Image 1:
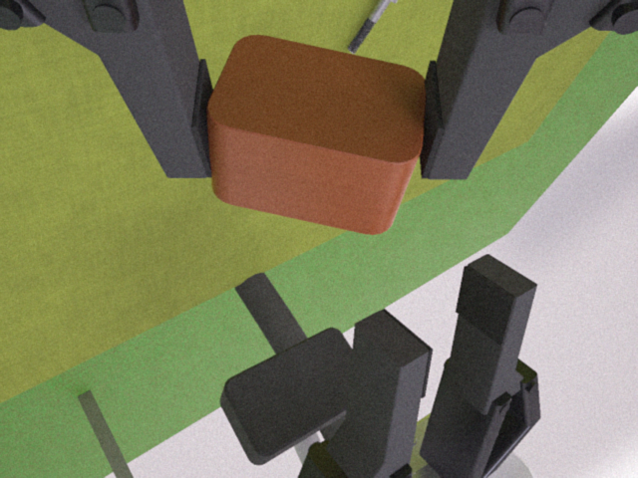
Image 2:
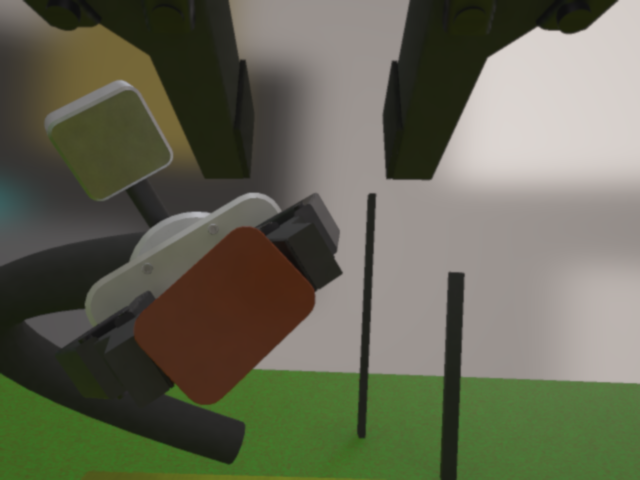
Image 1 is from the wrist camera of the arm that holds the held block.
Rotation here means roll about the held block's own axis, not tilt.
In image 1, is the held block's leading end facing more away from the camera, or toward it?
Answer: Away
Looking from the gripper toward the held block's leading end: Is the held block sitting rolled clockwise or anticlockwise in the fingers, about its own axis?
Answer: Clockwise
